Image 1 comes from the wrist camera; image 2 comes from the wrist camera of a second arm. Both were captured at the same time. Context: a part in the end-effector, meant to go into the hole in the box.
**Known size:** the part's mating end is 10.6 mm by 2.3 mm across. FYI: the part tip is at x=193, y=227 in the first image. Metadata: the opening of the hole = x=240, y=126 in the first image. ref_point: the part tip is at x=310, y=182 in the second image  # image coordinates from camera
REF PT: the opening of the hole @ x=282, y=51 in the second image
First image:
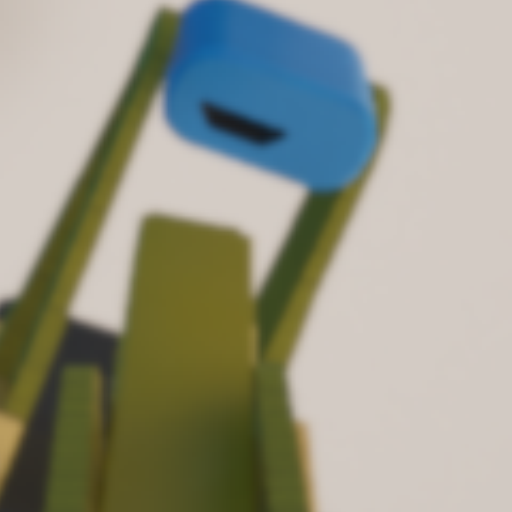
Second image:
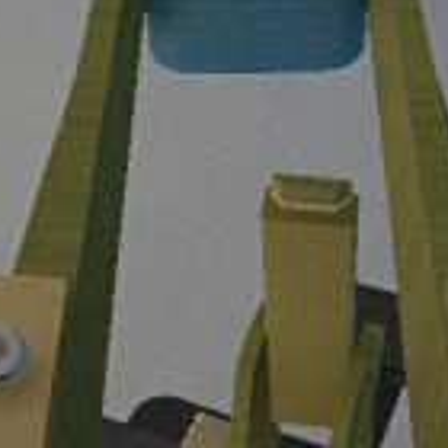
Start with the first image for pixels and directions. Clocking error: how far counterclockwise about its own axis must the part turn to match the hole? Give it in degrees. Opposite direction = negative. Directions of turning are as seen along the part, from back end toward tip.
-11
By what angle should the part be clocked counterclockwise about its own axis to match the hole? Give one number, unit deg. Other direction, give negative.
-11
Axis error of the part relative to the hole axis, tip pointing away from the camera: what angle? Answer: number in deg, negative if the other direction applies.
5
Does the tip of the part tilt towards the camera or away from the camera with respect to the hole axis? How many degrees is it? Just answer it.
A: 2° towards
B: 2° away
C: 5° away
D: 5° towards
C
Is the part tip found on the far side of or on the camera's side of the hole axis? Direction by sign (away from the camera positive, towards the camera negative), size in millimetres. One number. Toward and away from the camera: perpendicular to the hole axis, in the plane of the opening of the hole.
3.1
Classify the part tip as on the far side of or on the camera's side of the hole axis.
Far side
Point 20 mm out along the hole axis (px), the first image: x=239, y=210
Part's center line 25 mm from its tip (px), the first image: x=186, y=340
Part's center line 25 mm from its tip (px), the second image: x=310, y=288
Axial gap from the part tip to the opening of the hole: 18.9 mm
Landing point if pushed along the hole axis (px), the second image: x=314, y=74
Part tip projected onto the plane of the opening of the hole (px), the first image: x=198, y=147
